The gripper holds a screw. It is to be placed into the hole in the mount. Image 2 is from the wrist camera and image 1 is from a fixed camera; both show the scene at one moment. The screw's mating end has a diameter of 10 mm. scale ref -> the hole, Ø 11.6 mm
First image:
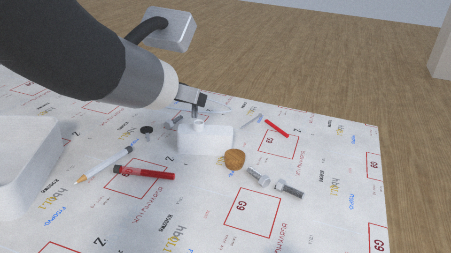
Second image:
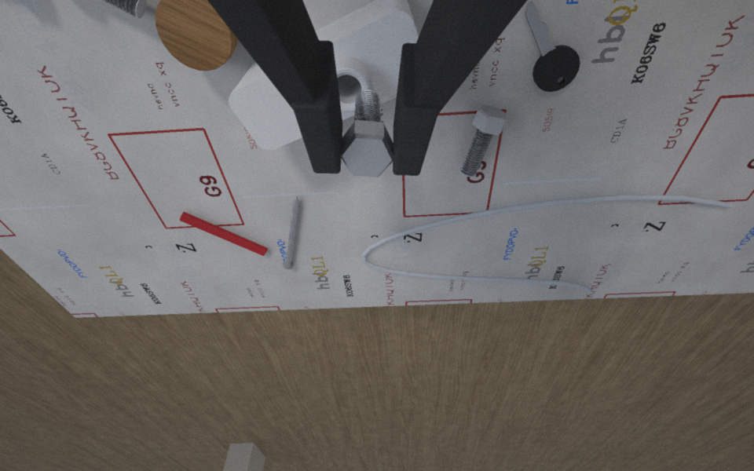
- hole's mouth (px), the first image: (198, 121)
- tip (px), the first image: (194, 117)
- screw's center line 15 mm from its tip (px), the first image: (194, 108)
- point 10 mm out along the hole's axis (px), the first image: (198, 116)
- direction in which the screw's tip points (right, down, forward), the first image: [-0.07, 0.88, 0.47]
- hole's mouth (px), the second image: (347, 91)
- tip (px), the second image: (367, 100)
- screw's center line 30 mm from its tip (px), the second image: (367, 142)
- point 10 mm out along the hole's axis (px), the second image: (345, 101)
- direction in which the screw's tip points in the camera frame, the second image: [-0.01, -0.72, 0.70]
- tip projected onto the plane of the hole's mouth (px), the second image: (368, 95)
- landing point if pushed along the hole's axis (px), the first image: (194, 120)
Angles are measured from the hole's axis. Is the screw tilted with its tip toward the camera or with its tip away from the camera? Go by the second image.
It's tilted 3° with its tip toward the camera.
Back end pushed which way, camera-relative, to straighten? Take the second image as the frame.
Toward the camera.
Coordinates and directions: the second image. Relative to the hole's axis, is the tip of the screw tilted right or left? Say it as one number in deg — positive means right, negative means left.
-1
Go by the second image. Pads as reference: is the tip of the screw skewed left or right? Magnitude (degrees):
left, 1 degree
